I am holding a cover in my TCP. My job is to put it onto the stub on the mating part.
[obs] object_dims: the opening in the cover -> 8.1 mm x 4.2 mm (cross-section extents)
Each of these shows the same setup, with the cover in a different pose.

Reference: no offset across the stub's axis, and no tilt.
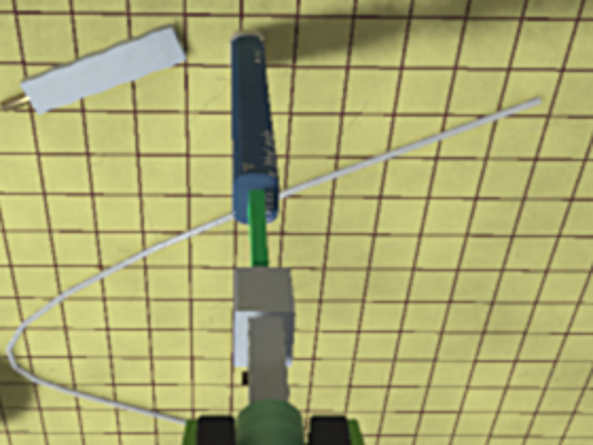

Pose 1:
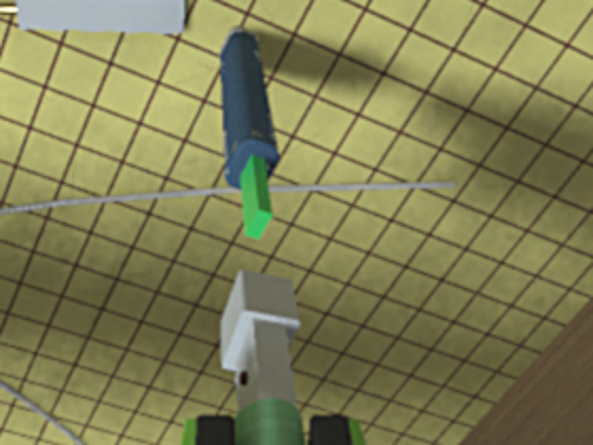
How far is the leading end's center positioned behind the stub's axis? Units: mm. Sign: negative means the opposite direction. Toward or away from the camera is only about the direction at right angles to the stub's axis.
5
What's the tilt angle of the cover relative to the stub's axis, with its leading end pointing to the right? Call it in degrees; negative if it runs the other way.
0.0
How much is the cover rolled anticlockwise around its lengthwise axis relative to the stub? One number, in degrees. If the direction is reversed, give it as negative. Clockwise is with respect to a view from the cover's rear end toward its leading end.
8.7
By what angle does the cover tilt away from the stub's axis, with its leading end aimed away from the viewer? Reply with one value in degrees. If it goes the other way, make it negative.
0.0

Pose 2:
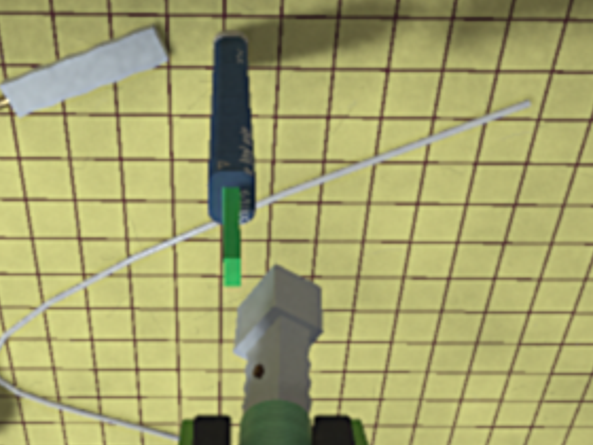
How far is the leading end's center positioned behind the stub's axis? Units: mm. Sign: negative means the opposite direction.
5
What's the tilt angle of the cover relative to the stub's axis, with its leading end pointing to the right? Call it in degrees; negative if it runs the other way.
5.0
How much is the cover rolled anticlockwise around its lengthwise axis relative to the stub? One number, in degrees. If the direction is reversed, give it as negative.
-30.2

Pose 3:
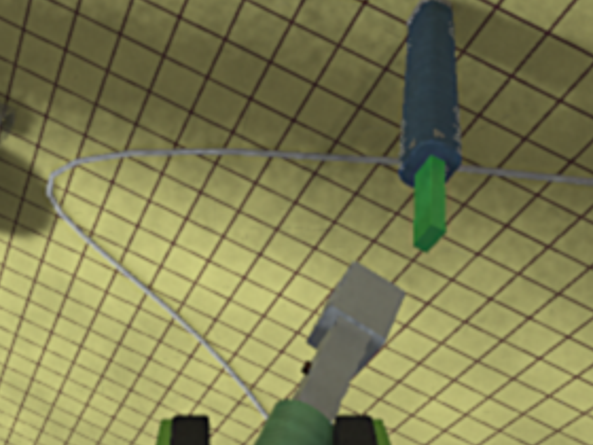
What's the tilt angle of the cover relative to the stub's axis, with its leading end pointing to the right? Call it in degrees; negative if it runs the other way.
15.4
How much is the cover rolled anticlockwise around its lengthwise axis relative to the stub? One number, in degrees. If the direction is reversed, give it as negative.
5.6
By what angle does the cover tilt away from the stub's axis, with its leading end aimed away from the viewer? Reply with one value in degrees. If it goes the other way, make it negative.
-2.5

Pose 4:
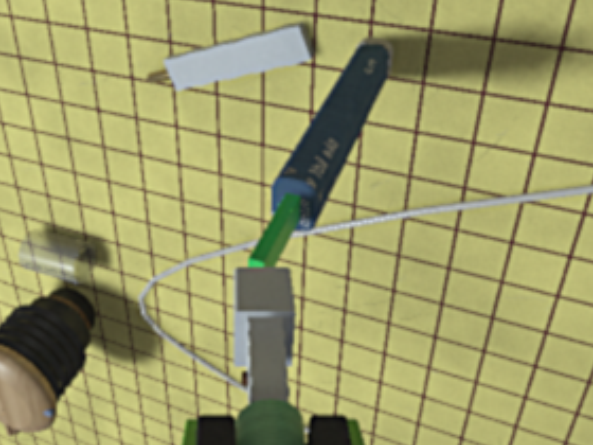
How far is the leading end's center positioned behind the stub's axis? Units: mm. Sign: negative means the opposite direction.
-2
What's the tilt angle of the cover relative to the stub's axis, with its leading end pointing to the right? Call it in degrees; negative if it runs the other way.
-21.9
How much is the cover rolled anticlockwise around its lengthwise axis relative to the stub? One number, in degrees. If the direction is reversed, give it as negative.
-2.1
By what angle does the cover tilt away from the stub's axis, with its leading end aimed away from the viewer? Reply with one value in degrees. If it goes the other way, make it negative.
8.7

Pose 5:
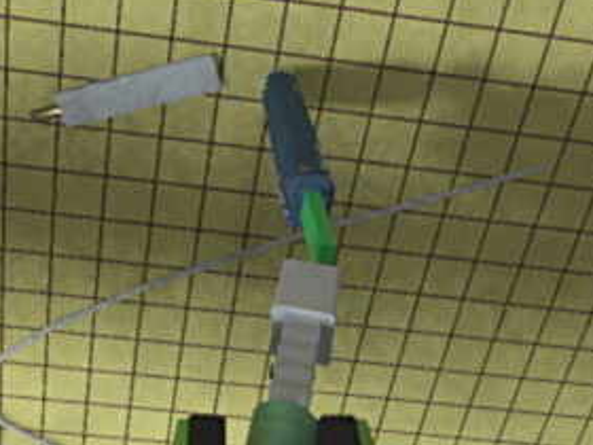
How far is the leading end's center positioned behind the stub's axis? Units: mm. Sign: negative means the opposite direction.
-2
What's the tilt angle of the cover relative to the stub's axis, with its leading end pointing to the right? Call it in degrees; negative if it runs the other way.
17.7
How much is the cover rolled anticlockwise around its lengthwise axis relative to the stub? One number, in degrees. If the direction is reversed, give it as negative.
7.4
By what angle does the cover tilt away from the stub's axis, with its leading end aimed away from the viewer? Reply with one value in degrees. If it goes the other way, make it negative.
-8.8

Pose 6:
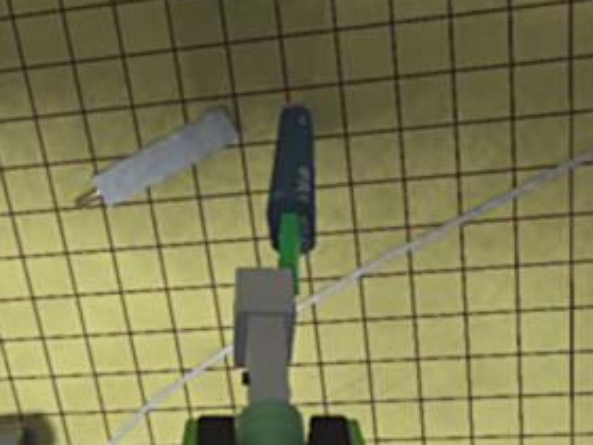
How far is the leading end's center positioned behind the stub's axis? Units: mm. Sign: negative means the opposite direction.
1
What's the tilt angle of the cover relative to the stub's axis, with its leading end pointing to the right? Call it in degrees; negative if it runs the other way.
-7.3
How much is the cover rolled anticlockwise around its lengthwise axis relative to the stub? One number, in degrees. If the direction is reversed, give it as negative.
-11.8
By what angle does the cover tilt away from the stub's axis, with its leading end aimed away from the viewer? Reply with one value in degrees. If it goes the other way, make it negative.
-13.5

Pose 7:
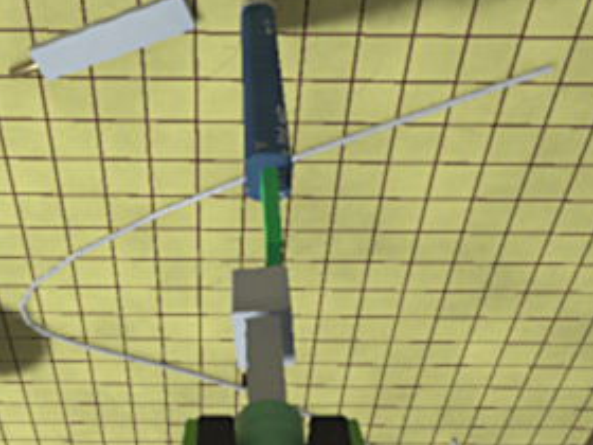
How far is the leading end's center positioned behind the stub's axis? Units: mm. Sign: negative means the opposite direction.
1
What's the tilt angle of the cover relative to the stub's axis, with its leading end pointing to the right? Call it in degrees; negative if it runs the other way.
-0.6
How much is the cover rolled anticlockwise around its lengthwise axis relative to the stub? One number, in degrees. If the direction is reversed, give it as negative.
5.5
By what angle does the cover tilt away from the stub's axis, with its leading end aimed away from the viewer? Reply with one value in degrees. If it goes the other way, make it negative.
4.6
